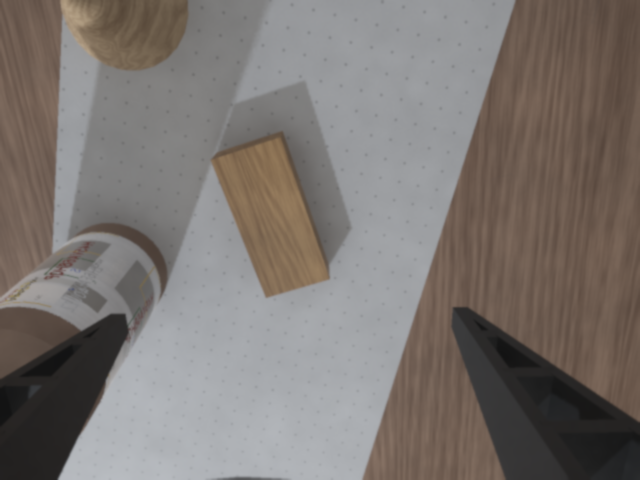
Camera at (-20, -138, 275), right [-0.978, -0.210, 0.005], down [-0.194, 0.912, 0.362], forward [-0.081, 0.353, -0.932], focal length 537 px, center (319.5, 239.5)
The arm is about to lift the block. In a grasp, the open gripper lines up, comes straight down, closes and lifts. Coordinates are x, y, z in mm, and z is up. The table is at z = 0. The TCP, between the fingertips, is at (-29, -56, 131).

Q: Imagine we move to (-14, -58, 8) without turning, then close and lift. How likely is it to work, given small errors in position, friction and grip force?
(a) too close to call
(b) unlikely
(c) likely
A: c

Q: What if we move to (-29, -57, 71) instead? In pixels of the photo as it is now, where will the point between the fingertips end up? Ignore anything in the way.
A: (296, 245)
